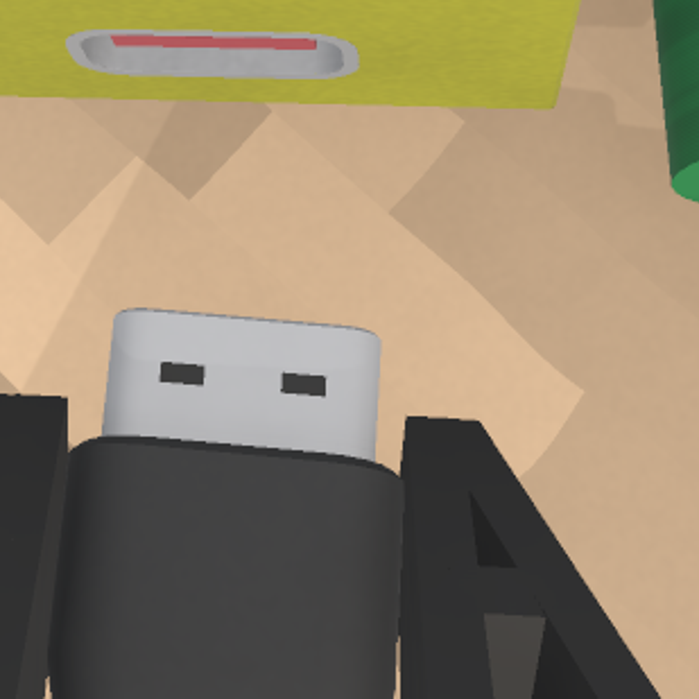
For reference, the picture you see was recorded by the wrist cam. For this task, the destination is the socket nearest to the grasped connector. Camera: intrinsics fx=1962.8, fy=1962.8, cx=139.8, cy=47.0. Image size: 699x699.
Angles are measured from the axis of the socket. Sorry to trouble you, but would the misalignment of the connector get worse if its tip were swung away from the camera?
Yes
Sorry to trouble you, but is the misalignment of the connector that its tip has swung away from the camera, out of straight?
Yes
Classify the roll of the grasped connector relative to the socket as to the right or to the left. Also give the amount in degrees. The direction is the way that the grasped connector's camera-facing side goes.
right, 5.4°
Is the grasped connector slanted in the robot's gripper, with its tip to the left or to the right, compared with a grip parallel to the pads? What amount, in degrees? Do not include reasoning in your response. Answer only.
right, 2.0°
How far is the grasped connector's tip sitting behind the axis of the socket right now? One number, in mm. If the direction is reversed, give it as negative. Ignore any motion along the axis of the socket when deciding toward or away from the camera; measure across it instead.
0.8
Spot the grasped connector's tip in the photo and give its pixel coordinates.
[246, 332]
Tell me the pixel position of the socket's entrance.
[212, 54]
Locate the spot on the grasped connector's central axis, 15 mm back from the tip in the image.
[226, 582]
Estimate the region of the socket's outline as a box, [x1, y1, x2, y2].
[81, 34, 343, 74]
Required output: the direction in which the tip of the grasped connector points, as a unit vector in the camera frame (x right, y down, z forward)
[0.10, -0.92, 0.39]
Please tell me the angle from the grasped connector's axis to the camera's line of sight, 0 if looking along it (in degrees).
74.9°
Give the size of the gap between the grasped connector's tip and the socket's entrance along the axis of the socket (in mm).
17.4 mm
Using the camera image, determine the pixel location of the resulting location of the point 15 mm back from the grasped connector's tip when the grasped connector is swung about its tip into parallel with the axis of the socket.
[234, 585]
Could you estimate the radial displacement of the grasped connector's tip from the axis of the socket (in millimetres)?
3.1 mm
